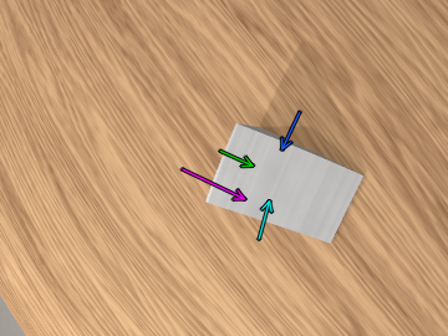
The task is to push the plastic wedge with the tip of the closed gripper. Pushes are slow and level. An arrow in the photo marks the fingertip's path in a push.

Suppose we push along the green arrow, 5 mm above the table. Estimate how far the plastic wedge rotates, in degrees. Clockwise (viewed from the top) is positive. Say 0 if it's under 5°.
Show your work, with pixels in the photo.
The push goes from (220, 150) to (252, 165).
In the photo, it goes mostly right.
The center of mass is at (273, 178). Projected to the push's height, it's at (278, 177).
The push's line passes through the center of mass.
Pushing right, through the center of mass, slides it with almost no turn.
Answer: 0
